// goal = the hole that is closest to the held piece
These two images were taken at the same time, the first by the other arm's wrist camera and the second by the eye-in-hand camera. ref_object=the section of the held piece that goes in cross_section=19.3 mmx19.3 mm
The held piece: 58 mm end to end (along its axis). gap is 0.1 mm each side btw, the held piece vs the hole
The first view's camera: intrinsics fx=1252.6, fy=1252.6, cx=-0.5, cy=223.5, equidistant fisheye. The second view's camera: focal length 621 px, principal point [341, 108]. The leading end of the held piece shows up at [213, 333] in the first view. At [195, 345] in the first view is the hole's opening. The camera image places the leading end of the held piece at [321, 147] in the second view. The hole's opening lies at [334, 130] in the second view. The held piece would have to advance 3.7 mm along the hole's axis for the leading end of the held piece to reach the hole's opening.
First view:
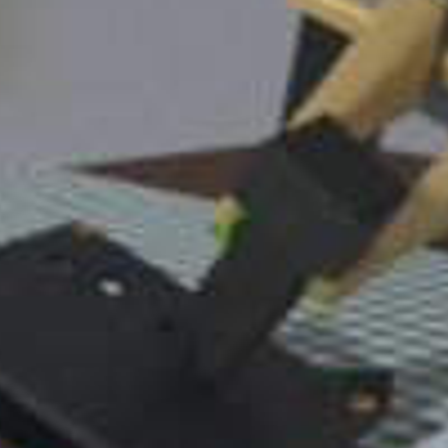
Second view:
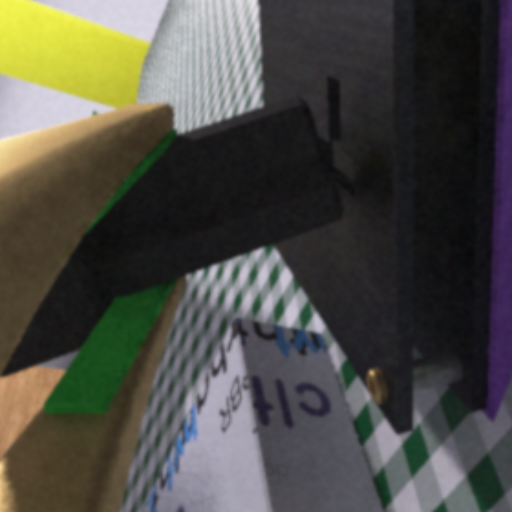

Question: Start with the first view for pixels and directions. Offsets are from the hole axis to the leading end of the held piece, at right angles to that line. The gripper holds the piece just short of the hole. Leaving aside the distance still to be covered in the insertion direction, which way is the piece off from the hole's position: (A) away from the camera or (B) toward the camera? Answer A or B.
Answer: A
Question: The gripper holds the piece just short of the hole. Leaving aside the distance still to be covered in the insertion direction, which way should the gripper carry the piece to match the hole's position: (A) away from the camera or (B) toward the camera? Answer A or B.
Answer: B
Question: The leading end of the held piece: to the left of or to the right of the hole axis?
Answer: right
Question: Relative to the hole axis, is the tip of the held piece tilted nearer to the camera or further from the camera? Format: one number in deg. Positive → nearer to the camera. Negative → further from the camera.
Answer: -14
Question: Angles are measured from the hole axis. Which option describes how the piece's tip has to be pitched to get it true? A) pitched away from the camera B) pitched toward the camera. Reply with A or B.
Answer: B
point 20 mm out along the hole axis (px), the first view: [225, 275]
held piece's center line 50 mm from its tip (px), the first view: [322, 191]
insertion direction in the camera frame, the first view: [-0.28, 0.86, 0.42]
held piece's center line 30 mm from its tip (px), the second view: [155, 204]
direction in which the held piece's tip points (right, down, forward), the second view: [0.94, -0.31, 0.12]
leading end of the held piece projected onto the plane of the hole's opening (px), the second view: [341, 145]
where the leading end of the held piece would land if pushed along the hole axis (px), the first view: [208, 345]
